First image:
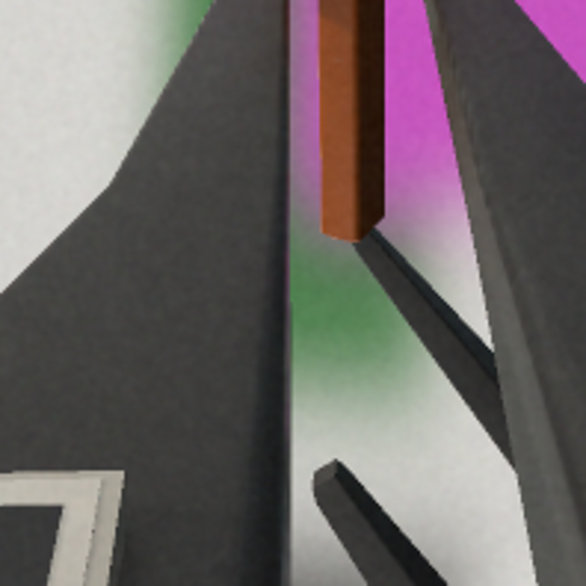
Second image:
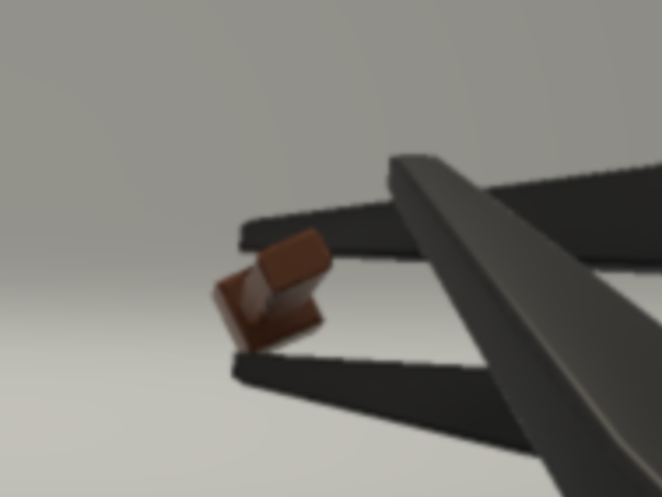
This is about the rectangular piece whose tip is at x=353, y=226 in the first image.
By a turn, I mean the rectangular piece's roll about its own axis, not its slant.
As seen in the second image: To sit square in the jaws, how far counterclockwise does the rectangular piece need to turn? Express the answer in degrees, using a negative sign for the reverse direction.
-29
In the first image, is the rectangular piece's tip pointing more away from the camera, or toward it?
away
